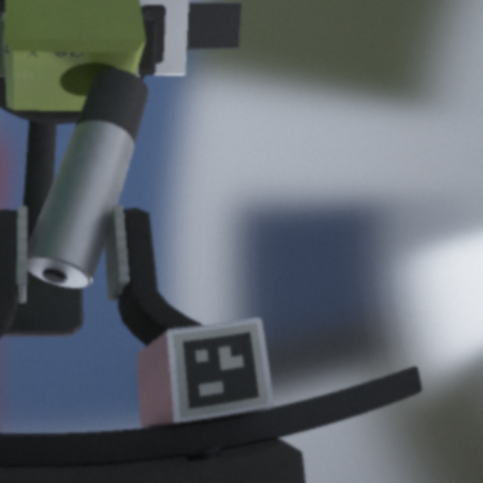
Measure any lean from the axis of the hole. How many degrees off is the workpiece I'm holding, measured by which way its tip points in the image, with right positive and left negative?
18°

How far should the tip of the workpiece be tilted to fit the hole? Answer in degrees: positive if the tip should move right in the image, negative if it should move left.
-18°

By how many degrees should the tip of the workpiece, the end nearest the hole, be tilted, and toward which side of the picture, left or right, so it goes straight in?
18° to the left

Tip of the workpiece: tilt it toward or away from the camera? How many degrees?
Toward, 11°

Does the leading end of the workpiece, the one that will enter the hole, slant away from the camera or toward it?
away

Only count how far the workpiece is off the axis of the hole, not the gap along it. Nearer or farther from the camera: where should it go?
farther

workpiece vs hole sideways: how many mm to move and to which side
7.1 mm, left

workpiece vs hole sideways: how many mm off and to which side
7.1 mm, right

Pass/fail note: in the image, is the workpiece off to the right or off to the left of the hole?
Off to the right
